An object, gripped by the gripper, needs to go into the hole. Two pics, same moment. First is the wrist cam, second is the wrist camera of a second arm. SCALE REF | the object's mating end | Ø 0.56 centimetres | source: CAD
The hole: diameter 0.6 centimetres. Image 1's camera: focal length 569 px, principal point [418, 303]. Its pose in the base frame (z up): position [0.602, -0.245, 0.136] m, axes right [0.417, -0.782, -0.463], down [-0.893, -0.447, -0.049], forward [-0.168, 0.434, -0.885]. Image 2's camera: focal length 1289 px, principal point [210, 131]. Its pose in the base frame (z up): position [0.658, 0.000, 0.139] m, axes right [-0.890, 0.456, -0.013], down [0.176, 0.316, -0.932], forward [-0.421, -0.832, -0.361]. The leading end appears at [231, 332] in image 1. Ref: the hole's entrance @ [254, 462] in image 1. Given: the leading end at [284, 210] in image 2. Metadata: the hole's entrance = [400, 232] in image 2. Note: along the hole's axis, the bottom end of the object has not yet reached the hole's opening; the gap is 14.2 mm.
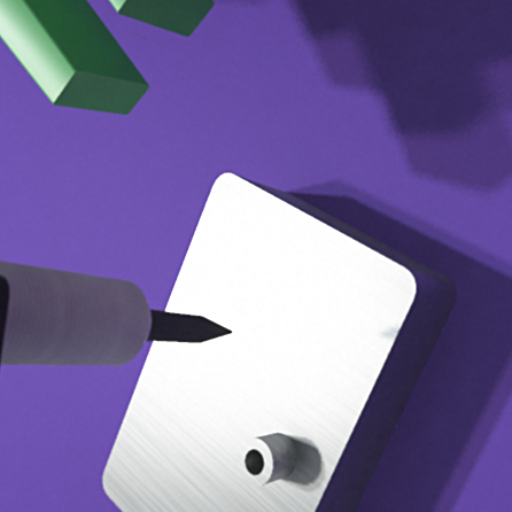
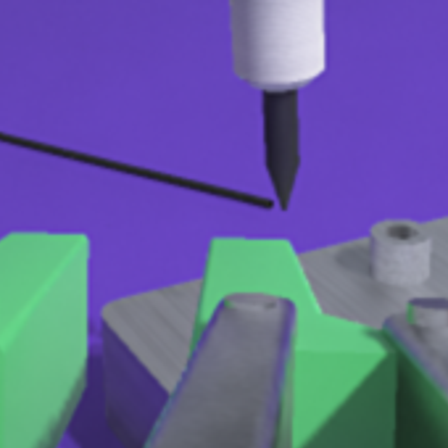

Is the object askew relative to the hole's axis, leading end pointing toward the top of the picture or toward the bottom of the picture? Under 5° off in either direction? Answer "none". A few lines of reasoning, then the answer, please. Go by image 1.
Leading end at [231, 332]
30 mm back along its center line: [91, 320]
If it were straight, that would be at [89, 331]
The difference has a component of 9.9 px toward the top of the picture
At about 6.24 px/mm, that's 9.9 / 6.24 = 1.6 mm
Its rear end leans asin(1.6 / 30) = 3° that way, so its leading end points toward the bottom of the picture
=> none
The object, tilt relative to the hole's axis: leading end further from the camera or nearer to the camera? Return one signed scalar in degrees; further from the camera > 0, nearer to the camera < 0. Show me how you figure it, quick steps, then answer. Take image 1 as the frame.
Leading end at [231, 332]
30 mm back along its center line: [91, 320]
If it were straight, that would be at [89, 331]
The difference has a component of 2.9 px nearer to the camera
At about 4.02 px/mm, that's 2.9 / 4.02 = 0.7 mm
Its rear end leans asin(0.7 / 30) = 1° that way, so its leading end points further from the camera
=> 1
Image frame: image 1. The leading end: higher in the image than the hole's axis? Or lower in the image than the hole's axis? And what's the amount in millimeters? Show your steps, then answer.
Leading end at [231, 332], hole at [254, 462]
Gap along the axis ≈ 14.2 mm
Pushed straight in, it lands at [278, 332]
Its miss has a component of 125.3 px toward the top of the picture
Scale that way ≈ 4.41 px/mm
Offset = 125.3 / 4.41 = 28.4 mm
=> higher, 28.4 mm
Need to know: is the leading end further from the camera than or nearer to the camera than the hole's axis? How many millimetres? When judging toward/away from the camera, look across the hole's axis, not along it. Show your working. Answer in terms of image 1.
Image 1: leading end at [231, 332], hole at [254, 462]
Image 2: leading end at [284, 210], hole at [400, 232]
Let g be the gap along the axis, d the offset away from image 1's camera, and s the offset downward in image 1
s ≈ -28.4 mm
In image 1 it looks -0.8 mm out along the axis: 0.7 g + 0.7 d + 0.1 s = -0.8
In image 2 it looks 2.6 mm out along the axis: 0.9 g - 0.13 d + 0.41 s = 2.6
Solving: g = 14.2 mm, d = -11.3 mm
=> nearer, 11.3 mm
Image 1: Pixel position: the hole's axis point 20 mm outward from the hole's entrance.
[182, 482]
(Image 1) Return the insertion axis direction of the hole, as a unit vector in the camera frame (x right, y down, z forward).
[0.46, 0.05, 0.89]
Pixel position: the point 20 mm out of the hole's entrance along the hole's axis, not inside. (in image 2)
[405, 130]
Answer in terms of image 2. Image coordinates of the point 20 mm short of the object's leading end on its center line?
[279, 97]
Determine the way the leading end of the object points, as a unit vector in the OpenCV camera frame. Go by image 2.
[0.06, 0.92, 0.39]
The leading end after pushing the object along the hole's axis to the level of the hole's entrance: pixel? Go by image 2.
[283, 286]
